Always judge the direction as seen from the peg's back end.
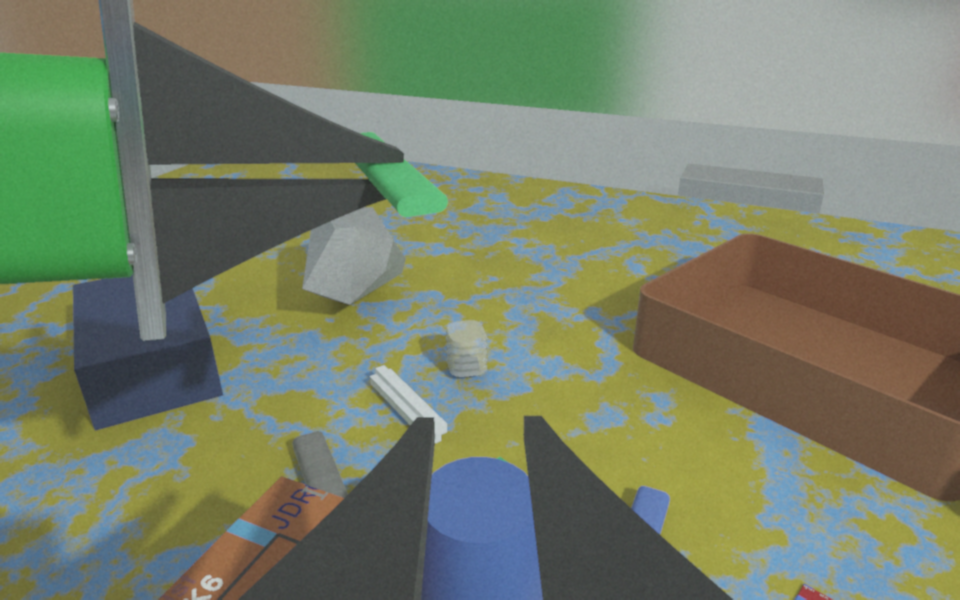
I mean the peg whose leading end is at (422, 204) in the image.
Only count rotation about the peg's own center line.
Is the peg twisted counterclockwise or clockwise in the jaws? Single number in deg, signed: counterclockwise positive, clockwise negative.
-7
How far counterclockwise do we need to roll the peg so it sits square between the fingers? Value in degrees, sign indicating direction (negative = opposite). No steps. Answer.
7
